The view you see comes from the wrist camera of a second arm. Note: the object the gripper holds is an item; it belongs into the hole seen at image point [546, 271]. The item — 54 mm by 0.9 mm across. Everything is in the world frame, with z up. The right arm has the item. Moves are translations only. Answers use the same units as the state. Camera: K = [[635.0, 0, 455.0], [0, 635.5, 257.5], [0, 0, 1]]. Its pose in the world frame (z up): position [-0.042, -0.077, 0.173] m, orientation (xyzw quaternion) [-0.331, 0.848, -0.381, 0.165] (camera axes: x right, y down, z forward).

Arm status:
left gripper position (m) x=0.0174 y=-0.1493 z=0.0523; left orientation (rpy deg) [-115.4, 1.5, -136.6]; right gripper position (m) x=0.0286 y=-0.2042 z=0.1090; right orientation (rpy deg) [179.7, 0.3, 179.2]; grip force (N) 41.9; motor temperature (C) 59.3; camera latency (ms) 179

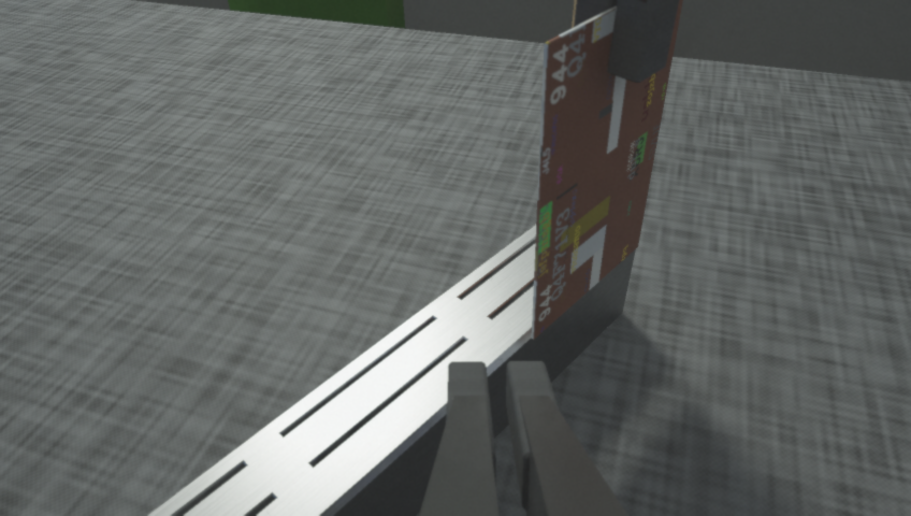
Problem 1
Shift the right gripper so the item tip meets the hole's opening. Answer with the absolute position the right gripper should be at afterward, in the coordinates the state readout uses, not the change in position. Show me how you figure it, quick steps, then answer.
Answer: Now at x=0.0286 y=-0.2042 z=0.1090
Move by x=0.0155 y=0.0006 z=-0.0015
x: 0.0286 + 0.0155 = 0.0441
y: -0.2042 + 0.0006 = -0.2036
z: 0.1090 - 0.0015 = 0.1075
So: x=0.0441 y=-0.2036 z=0.1075
